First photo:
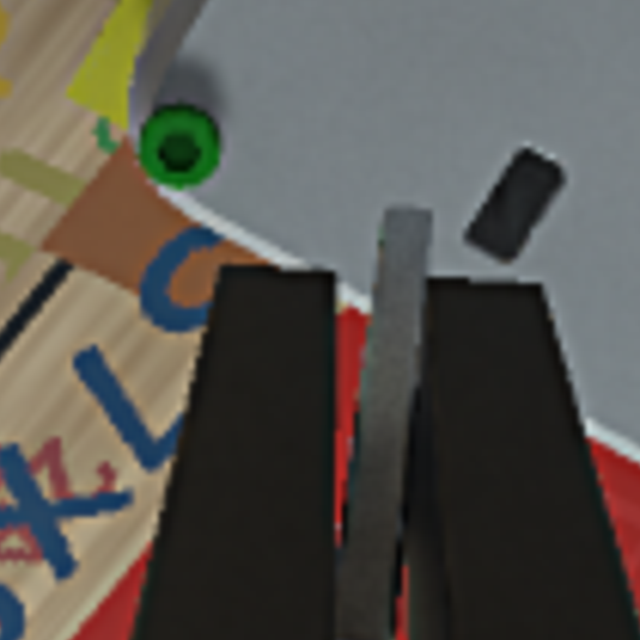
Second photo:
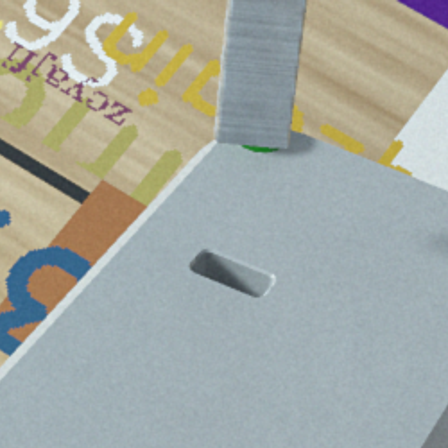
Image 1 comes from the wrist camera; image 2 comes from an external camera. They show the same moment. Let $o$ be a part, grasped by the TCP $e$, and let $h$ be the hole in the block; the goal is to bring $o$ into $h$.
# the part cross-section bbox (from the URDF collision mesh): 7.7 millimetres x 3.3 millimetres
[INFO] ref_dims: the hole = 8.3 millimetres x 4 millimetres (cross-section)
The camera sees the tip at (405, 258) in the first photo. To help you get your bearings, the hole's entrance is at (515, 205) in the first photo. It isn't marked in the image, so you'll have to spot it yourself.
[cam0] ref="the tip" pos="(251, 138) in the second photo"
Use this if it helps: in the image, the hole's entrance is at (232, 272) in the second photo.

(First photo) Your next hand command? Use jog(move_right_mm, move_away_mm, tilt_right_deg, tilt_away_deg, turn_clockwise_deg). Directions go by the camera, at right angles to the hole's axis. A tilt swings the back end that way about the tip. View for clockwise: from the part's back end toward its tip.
jog(7.9, 2.3, 4, 0, 27)
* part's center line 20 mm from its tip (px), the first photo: (387, 412)
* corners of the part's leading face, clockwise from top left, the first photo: (384, 203), (434, 207), (426, 314), (376, 309)
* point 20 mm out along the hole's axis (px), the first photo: (537, 339)
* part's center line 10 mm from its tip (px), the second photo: (261, 54)
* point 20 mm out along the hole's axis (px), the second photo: (253, 118)
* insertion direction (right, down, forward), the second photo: [-0.18, 0.70, 0.69]
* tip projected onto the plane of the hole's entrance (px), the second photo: (240, 223)
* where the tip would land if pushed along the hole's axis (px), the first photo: (401, 187)
